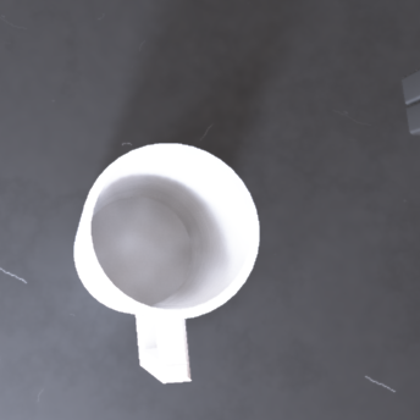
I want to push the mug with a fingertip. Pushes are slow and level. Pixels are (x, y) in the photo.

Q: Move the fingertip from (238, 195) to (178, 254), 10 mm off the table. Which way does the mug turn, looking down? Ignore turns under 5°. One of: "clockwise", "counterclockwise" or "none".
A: clockwise
